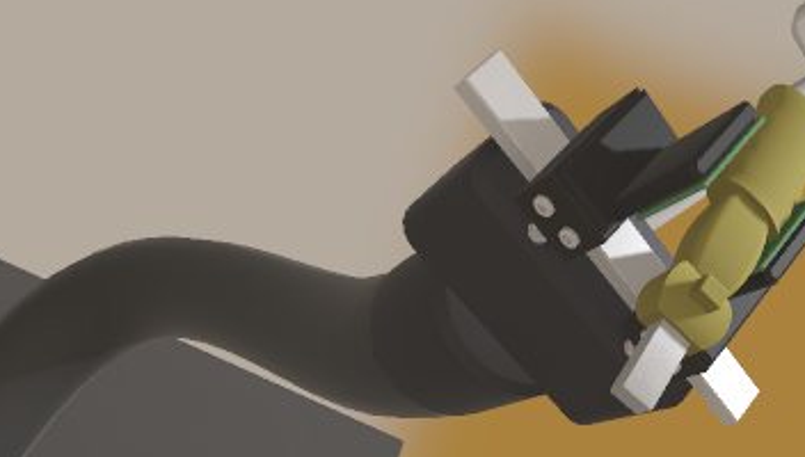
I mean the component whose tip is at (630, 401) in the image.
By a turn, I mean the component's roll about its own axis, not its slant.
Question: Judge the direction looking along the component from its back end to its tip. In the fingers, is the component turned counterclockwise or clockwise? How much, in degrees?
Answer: Clockwise, 5 degrees
